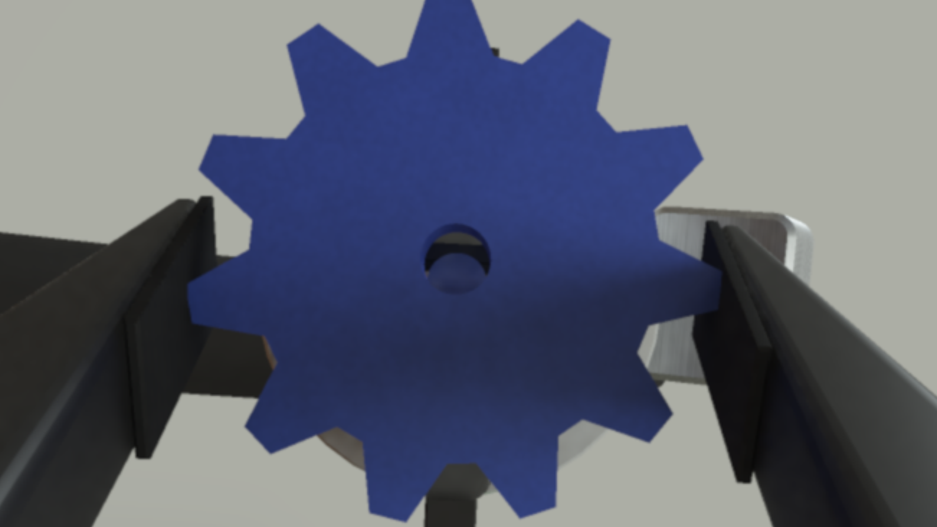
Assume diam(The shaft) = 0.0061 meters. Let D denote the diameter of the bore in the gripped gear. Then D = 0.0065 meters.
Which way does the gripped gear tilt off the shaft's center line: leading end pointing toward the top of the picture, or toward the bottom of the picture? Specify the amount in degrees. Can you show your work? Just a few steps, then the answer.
Leading end at (457, 265)
10 mm back along its center line: (455, 258)
If it were straight, that would be at (457, 237)
The difference has a component of 20.7 px toward the bottom of the picture
At about 10.59 px/mm, that's 20.7 / 10.59 = 2.0 mm
Its tail end leans asin(2.0 / 10) = 12° that way, so its leading end points toward the top of the picture
So: 12 degrees up
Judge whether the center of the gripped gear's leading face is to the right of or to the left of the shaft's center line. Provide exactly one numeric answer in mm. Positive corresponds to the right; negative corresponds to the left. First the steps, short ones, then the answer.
Leading end at (457, 265), shaft at (456, 281)
Gap along the axis ≈ 6.5 mm
Pushed straight on, it lands at (456, 281)
Its miss has a component of 0.1 px to the right
Scale that way ≈ 9.64 px/mm
Offset = 0.1 / 9.64 = 0.0 mm
So: 0.0
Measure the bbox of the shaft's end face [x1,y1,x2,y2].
[427, 253, 486, 310]
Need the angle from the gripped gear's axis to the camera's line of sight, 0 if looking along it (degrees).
4
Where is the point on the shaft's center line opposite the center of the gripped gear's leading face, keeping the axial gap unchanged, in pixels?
(457, 265)
